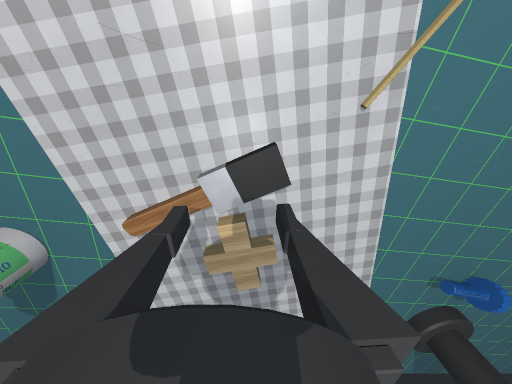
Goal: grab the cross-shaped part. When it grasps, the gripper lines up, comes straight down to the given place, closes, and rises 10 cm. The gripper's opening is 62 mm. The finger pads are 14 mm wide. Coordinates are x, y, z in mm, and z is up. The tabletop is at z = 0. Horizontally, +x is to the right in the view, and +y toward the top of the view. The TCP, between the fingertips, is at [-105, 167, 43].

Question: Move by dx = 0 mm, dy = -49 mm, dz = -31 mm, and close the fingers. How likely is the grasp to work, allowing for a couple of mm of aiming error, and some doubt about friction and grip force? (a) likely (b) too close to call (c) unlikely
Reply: c

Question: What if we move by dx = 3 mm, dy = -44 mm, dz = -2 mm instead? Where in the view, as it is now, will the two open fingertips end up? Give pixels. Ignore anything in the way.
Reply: [202, 259] and [277, 256]

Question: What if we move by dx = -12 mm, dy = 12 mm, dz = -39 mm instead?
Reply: [185, 179] and [256, 179]

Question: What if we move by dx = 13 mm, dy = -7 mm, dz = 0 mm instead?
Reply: [209, 223] and [293, 221]

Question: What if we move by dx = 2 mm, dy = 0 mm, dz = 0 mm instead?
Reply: [191, 215] and [278, 213]

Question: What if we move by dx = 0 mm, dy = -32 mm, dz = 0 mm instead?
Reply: [195, 250] and [273, 247]

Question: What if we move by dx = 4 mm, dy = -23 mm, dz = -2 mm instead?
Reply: [200, 238] and [279, 236]
